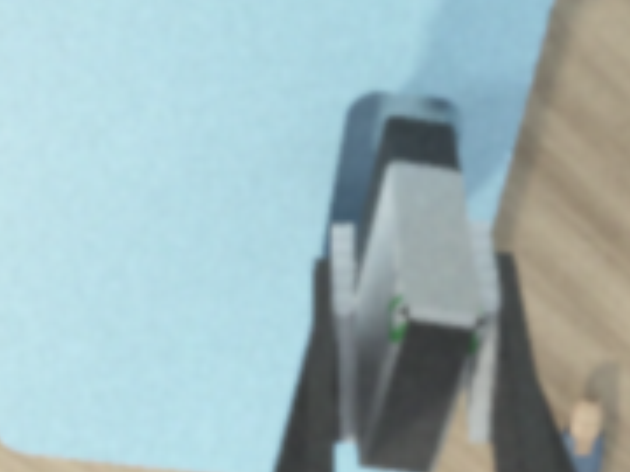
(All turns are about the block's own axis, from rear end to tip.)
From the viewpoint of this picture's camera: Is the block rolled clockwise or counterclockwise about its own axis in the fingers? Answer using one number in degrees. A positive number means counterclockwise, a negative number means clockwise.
-12
